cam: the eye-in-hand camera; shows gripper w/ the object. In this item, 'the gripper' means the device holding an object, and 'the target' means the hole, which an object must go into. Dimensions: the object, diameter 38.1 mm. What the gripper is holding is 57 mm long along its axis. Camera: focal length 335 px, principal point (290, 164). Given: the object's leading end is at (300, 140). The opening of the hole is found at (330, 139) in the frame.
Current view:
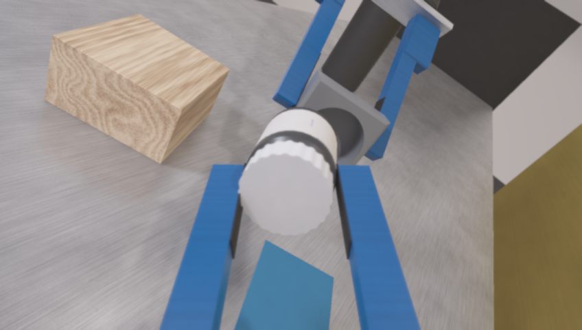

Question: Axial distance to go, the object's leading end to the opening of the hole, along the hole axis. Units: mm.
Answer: 28.9 mm
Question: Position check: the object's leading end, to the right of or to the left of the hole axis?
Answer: left
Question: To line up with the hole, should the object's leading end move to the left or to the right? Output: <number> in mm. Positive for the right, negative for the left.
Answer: 16.9
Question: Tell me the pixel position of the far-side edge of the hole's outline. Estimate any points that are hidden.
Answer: (335, 169)
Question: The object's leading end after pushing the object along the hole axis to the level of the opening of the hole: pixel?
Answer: (299, 122)
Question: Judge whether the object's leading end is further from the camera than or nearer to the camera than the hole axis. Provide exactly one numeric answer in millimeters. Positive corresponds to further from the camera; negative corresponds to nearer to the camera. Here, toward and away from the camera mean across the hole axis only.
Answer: -14.7
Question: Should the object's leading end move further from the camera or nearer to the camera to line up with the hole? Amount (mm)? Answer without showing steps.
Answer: 14.7 mm further
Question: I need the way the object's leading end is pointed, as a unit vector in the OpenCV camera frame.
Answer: [0.13, -0.44, 0.89]
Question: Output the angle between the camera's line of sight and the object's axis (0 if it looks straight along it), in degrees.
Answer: 23
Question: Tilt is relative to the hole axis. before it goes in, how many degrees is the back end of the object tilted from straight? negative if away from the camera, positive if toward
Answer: +2°
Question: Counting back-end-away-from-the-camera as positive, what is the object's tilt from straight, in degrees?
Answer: -2 degrees
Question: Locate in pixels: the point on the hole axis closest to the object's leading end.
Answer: (336, 160)
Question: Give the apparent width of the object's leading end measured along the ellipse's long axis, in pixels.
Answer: 64
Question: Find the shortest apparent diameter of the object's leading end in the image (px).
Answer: 59
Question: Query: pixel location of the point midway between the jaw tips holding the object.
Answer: (291, 172)
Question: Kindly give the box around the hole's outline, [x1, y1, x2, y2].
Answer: [297, 107, 364, 169]
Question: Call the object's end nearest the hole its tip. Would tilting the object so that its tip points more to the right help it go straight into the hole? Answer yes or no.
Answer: no
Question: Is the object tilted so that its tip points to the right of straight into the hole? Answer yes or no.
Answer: yes
